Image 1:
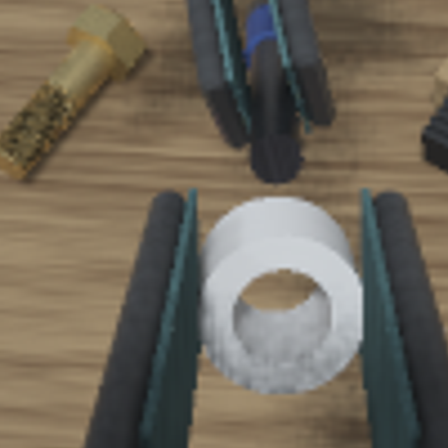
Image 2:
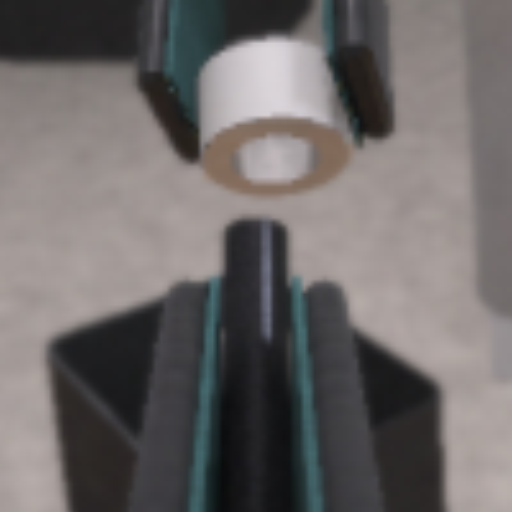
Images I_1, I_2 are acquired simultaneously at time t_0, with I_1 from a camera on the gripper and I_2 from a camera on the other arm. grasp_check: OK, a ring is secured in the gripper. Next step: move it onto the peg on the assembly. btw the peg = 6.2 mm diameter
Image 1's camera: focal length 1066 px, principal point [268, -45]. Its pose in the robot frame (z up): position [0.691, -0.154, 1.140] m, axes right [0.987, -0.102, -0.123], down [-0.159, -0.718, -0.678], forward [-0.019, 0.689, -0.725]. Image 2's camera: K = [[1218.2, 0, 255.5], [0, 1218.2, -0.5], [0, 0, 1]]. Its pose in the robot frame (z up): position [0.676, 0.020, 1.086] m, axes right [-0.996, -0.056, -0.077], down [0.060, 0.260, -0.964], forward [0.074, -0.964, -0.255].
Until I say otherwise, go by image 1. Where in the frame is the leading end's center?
[275, 269]
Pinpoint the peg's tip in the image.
[276, 159]
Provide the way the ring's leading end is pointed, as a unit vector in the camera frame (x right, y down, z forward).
[-0.06, -0.16, 0.99]
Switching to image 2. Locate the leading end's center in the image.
[275, 160]
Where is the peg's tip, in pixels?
[256, 233]
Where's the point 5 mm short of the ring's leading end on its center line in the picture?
[273, 120]
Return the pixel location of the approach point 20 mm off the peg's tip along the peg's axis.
[256, 63]
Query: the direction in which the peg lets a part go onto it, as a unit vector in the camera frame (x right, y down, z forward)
[0.00, 0.78, -0.63]
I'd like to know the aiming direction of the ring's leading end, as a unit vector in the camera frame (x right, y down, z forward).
[0.05, 0.78, -0.62]
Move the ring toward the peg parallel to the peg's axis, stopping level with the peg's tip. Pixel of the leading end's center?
[277, 266]
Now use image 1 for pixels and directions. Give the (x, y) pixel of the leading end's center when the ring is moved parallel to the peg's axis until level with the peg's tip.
[274, 219]
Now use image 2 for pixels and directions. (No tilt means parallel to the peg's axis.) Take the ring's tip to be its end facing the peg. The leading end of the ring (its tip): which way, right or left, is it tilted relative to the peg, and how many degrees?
Right, 2.9°
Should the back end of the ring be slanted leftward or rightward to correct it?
It should be slanted rightward.
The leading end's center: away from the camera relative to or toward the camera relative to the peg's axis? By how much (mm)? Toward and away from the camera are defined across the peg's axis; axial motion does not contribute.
Away, 7 mm
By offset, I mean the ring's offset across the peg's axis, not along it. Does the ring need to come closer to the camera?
Yes.
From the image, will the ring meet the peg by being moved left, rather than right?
Yes
